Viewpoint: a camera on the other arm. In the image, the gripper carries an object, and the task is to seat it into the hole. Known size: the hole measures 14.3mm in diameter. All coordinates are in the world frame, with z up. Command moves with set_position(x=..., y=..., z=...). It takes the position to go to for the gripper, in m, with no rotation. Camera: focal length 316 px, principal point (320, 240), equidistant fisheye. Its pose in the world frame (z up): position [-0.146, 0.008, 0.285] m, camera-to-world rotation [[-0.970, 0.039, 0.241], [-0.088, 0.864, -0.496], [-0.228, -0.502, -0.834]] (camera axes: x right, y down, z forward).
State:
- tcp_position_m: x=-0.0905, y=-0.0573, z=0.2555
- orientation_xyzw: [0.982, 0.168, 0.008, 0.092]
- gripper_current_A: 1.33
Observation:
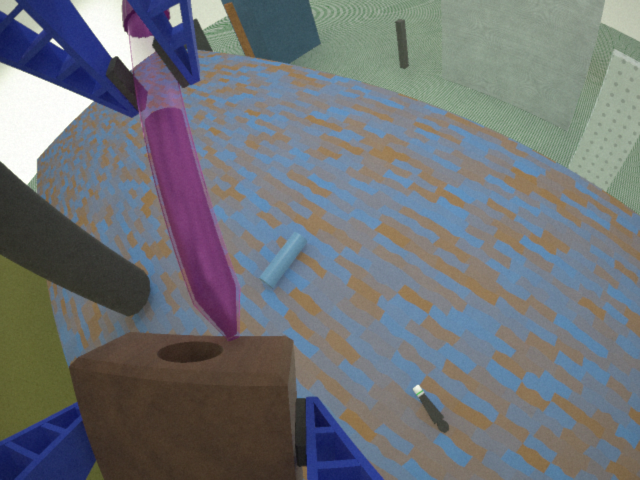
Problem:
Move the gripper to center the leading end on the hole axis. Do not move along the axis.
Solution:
set_position(x=-0.0855, y=-0.0523, z=0.2643)
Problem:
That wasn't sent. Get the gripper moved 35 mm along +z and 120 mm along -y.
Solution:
set_position(x=-0.0905, y=-0.1773, z=0.2905)
